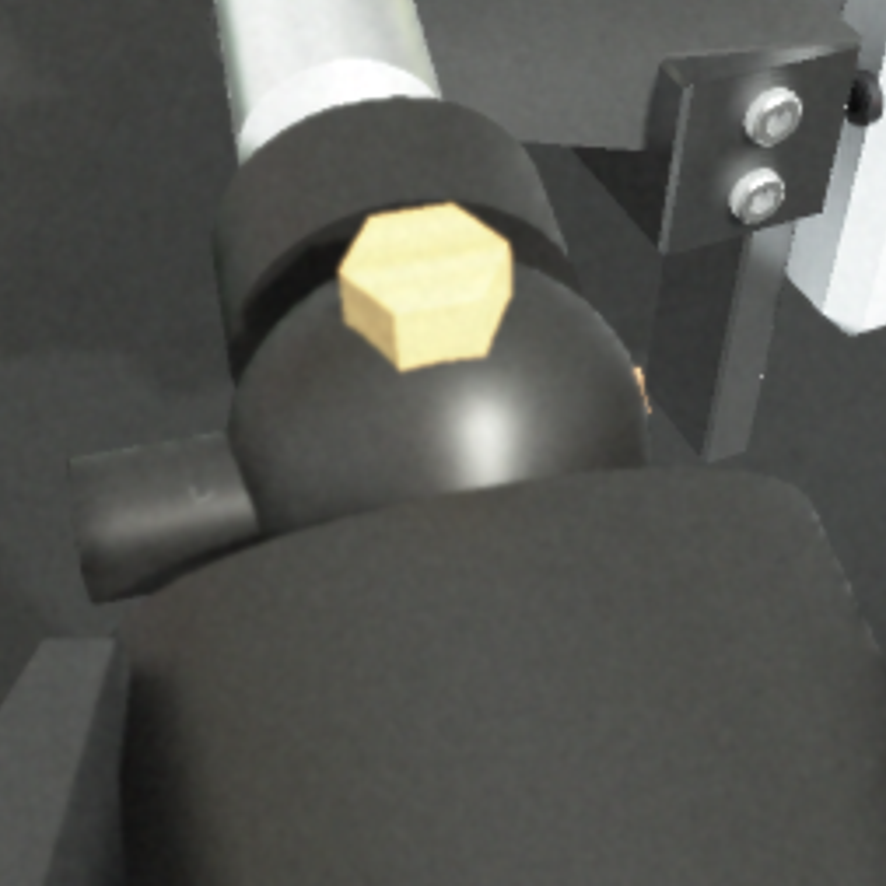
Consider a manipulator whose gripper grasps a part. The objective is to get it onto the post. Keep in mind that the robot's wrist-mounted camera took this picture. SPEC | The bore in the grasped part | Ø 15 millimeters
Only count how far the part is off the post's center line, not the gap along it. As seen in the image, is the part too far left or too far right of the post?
Too far right

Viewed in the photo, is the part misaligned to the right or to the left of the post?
Right

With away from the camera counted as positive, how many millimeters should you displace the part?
2 mm

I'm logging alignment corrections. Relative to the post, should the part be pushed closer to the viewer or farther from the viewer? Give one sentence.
It should be pushed farther from the viewer.

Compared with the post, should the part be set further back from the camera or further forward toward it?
Further back
